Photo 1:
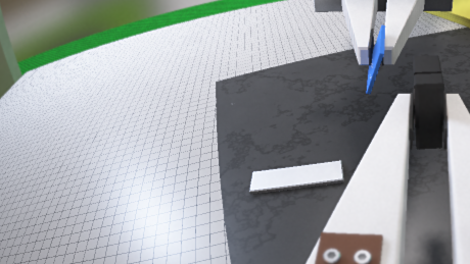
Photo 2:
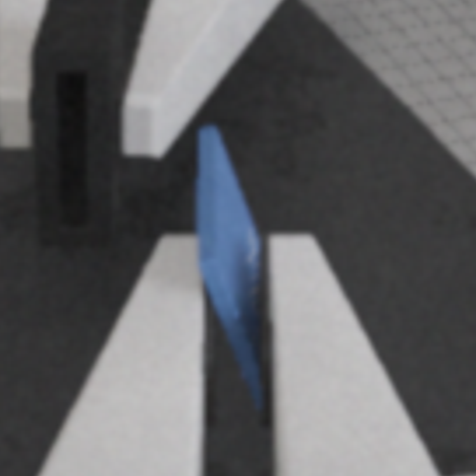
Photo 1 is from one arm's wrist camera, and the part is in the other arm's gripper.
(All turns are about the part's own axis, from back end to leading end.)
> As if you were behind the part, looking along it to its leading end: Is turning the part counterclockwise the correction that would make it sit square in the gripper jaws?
no
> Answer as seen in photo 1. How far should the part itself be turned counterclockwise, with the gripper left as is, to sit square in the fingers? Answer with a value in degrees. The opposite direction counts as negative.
+17.9
